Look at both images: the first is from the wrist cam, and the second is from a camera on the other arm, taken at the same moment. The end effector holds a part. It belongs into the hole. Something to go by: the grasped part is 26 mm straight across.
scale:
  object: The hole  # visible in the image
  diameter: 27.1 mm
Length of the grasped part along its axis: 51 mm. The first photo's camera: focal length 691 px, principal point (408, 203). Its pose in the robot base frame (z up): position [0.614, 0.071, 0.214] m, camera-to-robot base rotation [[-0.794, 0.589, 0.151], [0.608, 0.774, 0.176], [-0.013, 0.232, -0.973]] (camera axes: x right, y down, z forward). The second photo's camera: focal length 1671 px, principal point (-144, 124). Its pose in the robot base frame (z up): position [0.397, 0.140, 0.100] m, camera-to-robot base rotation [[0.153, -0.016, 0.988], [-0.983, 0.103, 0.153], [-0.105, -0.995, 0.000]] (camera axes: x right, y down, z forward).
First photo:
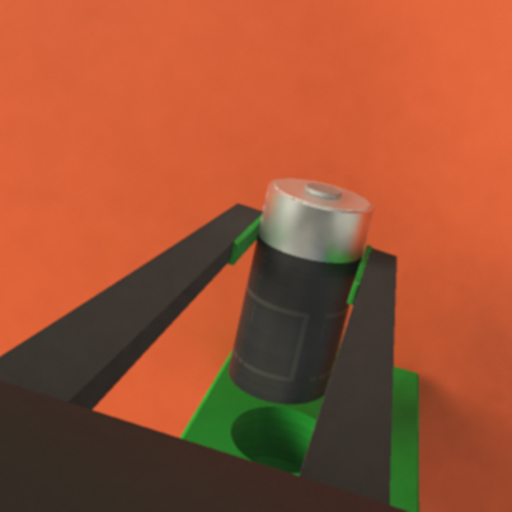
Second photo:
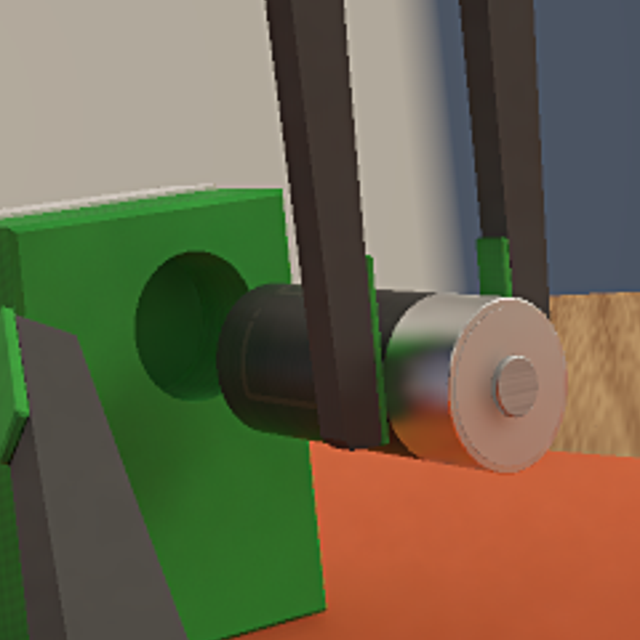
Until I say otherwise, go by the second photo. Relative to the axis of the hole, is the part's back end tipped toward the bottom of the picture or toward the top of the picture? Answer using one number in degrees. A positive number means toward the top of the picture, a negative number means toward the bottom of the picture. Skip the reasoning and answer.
0
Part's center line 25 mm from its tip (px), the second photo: (382, 370)
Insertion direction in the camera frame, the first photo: [-0.30, 0.93, 0.23]
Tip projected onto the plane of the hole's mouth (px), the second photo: (225, 352)
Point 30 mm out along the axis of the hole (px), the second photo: (312, 337)
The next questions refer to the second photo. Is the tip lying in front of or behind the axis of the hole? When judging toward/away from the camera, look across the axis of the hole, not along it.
Behind
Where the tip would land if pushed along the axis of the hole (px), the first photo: (266, 419)
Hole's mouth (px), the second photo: (196, 326)
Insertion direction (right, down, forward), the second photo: [-0.44, 0.05, 0.89]
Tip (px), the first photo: (279, 377)
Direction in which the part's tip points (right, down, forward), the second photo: [-0.49, 0.04, 0.87]
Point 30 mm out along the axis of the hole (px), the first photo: (315, 333)
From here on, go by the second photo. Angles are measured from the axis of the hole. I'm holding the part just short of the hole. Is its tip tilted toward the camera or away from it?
Toward the camera.
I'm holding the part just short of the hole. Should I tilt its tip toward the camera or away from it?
Away from the camera.
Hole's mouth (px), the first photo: (284, 437)
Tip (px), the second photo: (272, 357)
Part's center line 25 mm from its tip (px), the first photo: (300, 288)
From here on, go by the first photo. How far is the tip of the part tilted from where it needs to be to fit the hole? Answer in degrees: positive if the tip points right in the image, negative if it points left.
+3°
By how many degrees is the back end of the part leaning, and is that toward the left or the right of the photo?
3°, toward the left.
